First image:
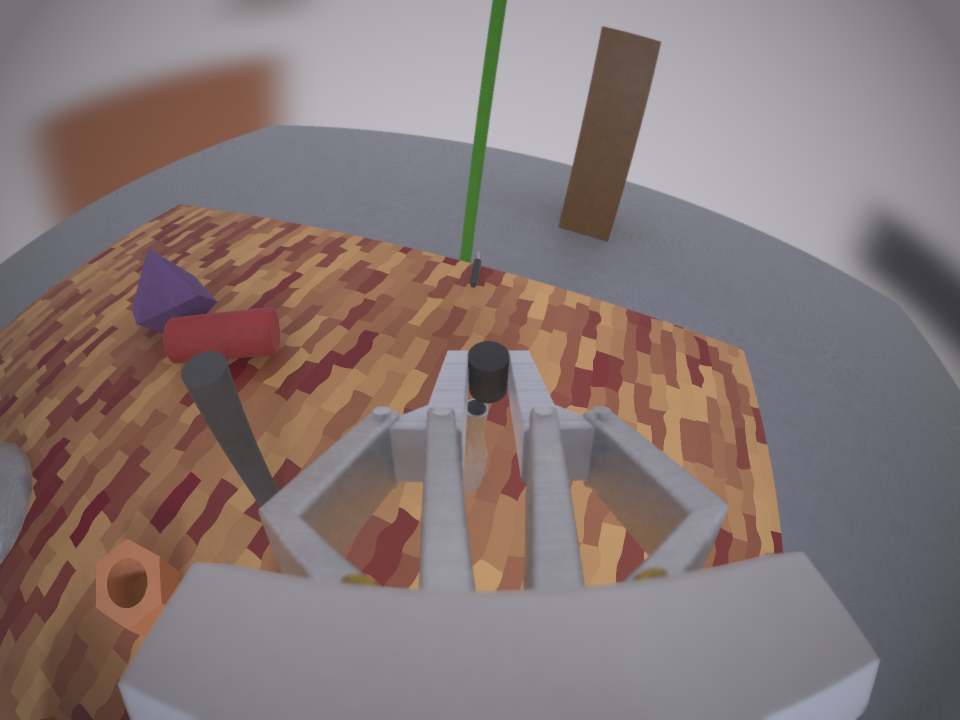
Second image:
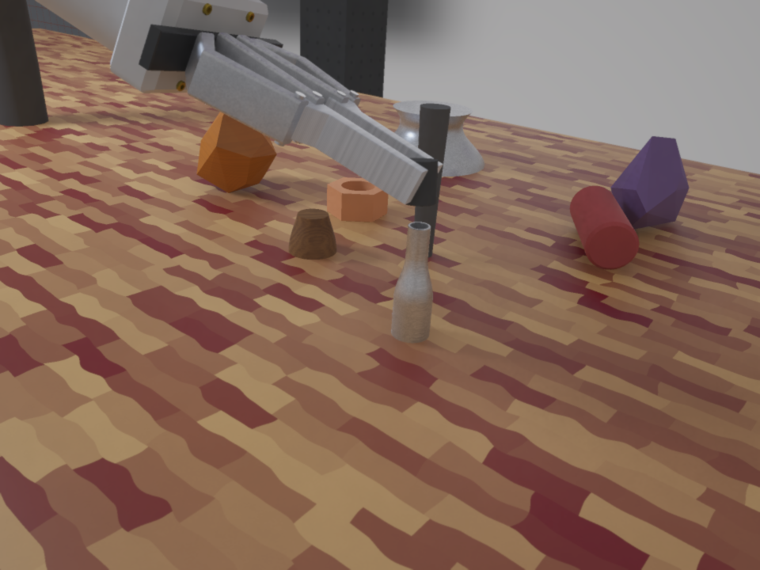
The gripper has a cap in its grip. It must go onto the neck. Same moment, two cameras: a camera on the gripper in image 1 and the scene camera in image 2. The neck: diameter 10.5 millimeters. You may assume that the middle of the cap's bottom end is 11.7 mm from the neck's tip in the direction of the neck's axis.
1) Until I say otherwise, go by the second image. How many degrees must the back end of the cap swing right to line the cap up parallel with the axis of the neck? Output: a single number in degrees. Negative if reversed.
3

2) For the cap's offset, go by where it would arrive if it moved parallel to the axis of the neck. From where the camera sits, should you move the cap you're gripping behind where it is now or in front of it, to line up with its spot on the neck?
Behind

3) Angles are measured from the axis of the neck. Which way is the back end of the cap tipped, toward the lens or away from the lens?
Away from the lens

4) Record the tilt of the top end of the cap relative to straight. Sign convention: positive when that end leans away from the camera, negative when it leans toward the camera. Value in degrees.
8°
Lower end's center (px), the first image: (487, 388)
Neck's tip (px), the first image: (476, 407)
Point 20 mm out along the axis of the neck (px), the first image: (482, 373)
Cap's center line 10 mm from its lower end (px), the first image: (488, 372)
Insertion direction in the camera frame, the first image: [-0.12, 0.73, 0.67]
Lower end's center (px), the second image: (419, 203)
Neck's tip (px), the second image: (419, 225)
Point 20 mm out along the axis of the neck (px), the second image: (423, 183)
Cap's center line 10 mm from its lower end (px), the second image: (420, 180)
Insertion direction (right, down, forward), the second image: [-0.05, 0.90, 0.44]
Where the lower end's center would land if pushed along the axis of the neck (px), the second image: (417, 228)
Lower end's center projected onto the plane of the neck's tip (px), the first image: (484, 407)

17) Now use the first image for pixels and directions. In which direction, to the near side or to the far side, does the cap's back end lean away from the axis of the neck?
Near side
